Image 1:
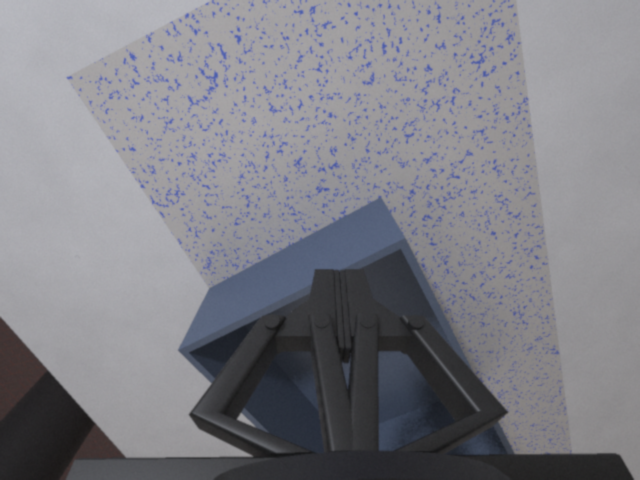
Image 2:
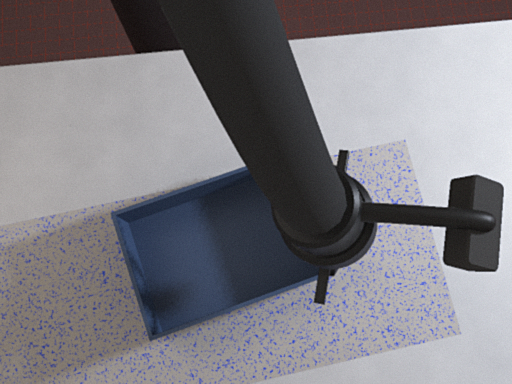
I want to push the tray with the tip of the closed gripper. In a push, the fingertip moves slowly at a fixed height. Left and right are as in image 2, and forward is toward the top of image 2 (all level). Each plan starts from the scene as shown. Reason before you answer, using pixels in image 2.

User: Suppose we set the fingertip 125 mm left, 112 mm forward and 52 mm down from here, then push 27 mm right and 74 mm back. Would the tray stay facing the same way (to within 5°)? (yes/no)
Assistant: Center of mass: (224, 246)
Path: (213, 137) to (238, 205)
Looking along the push, its line passes 28 mm left of the center of mass.
Pushing on the left turns it clockwise.
Answer: no

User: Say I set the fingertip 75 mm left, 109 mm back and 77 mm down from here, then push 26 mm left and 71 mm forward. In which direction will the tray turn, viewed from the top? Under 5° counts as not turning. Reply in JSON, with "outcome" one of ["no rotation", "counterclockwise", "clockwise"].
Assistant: Center of mass: (224, 246)
Path: (260, 351) to (236, 281)
The line of the push goes through the center of mass.
That leaves almost no lever to turn it.
Answer: {"outcome": "no rotation"}

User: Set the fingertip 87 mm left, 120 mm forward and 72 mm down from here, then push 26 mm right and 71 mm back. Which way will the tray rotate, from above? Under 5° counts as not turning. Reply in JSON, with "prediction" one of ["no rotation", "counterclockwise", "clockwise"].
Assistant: Center of mass: (224, 246)
Path: (249, 136) to (272, 199)
Looking along the push, its line passes 66 mm left of the center of mass.
Pushing on the left turns it clockwise.
Answer: {"prediction": "clockwise"}
